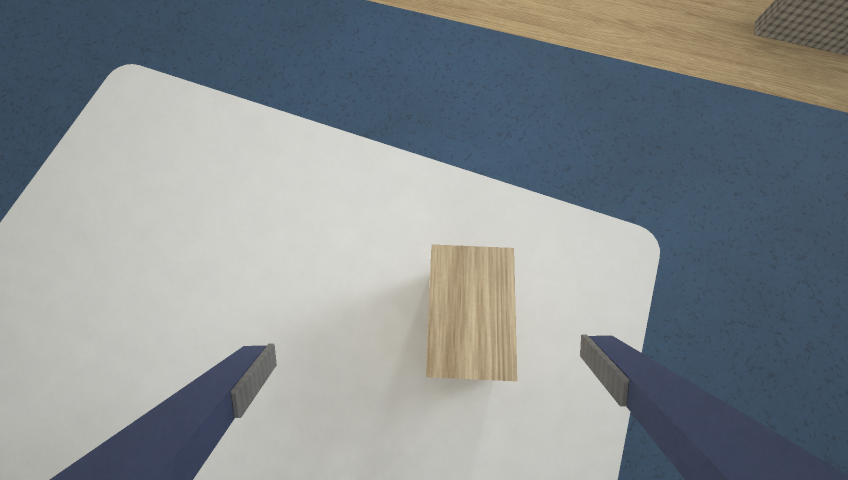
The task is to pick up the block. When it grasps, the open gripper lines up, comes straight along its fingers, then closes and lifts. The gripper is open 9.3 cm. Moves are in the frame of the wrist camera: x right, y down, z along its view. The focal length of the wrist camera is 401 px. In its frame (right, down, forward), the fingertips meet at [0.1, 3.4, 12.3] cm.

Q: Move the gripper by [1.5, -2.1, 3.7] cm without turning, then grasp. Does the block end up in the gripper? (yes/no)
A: yes
